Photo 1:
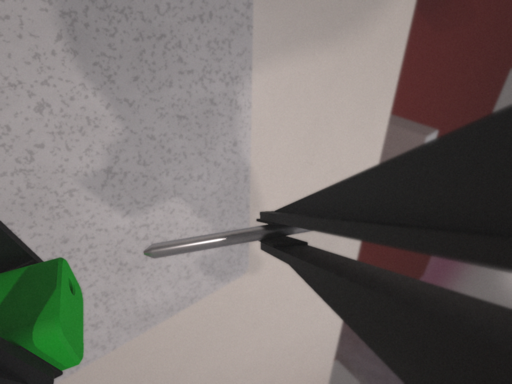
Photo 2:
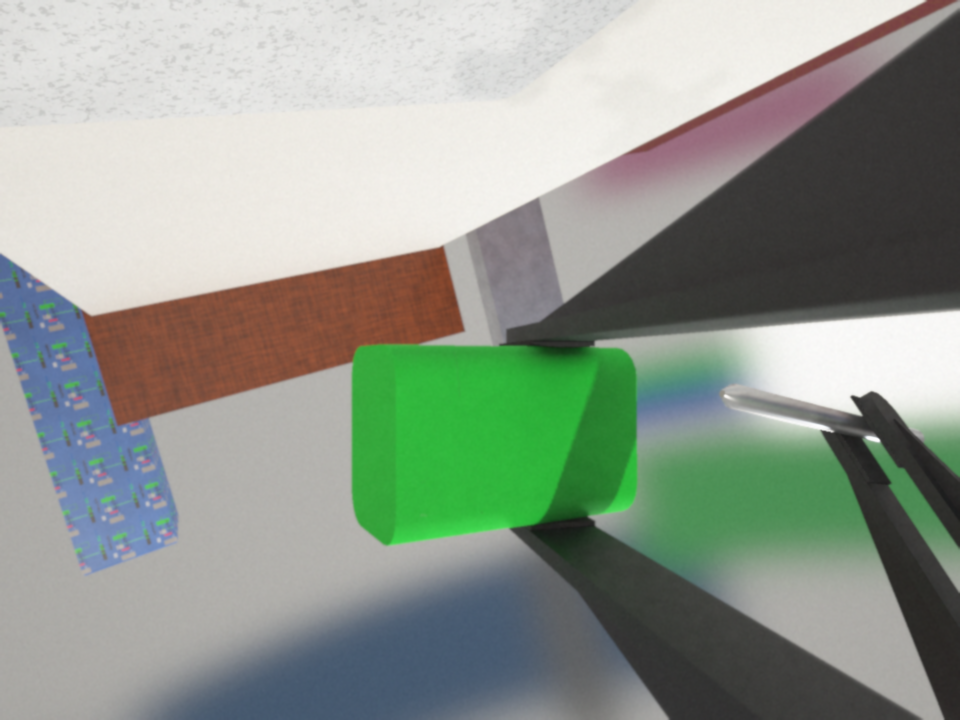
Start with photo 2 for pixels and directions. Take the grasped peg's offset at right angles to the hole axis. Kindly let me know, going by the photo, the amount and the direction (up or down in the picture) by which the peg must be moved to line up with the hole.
Up, 2 mm
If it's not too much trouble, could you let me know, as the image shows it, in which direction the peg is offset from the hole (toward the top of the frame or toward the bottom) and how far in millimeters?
Toward the bottom of the frame, 2 mm
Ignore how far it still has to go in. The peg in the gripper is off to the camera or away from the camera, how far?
To the camera, 7 mm.
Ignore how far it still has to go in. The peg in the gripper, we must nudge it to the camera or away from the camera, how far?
Away from the camera, 7 mm.
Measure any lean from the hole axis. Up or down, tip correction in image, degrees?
Down 11°
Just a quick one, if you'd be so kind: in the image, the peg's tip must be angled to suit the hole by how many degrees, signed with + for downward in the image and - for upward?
+11°
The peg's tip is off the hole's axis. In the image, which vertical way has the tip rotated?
Up
